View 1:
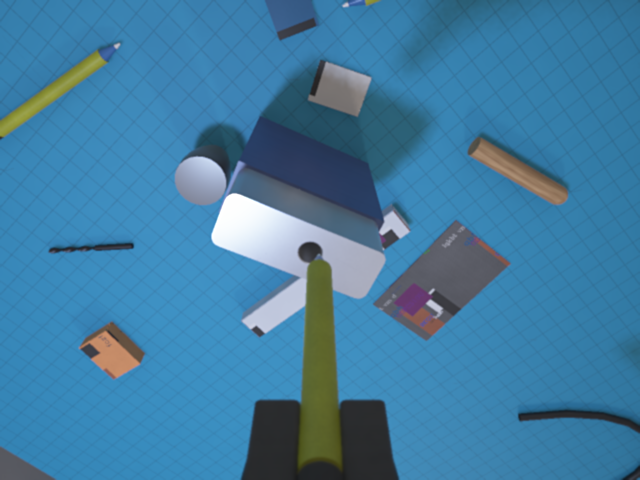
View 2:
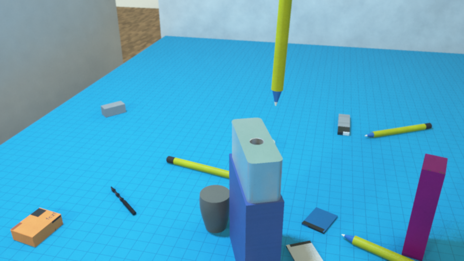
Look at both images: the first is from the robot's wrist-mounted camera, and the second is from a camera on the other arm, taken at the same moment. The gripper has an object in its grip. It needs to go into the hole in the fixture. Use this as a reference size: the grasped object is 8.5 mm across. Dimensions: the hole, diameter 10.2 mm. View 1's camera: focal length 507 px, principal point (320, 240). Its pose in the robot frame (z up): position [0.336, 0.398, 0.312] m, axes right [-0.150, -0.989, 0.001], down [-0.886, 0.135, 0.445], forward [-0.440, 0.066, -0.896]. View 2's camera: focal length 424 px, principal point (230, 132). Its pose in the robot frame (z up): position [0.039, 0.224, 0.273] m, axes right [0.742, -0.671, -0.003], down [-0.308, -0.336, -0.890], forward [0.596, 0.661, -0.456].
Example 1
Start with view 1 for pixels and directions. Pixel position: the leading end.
(319, 255)
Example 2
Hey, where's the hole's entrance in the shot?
(310, 252)
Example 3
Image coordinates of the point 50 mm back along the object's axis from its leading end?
(319, 333)
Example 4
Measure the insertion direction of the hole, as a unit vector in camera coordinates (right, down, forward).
[0.00, -0.44, 0.90]
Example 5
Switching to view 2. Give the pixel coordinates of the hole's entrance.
(256, 141)
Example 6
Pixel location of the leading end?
(275, 105)
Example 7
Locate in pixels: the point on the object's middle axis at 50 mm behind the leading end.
(282, 36)
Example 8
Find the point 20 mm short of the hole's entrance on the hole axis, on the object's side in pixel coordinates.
(257, 116)
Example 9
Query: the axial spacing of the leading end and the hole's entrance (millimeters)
26.9 mm
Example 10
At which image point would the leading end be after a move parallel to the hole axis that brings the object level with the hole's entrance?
(274, 138)
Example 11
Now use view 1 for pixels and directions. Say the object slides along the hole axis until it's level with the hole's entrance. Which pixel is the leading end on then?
(319, 224)
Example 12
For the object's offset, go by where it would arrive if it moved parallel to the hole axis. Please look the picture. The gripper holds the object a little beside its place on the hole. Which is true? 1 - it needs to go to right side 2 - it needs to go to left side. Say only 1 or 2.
2
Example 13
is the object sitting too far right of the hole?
yes
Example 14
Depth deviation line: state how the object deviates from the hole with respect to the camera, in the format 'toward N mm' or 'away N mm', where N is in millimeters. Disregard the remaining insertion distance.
toward 13.4 mm
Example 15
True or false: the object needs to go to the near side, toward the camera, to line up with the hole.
False
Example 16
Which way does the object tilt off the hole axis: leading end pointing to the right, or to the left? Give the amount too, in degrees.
0°
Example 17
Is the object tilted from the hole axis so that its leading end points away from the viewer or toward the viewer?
Away
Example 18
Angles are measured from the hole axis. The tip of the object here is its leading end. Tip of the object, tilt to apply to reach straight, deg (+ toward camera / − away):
3°
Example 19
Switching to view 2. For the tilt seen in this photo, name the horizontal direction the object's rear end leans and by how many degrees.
Right, 2°
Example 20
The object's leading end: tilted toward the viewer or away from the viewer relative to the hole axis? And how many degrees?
Toward, 2°
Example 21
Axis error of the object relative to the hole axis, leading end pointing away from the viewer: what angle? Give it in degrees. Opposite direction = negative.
-2
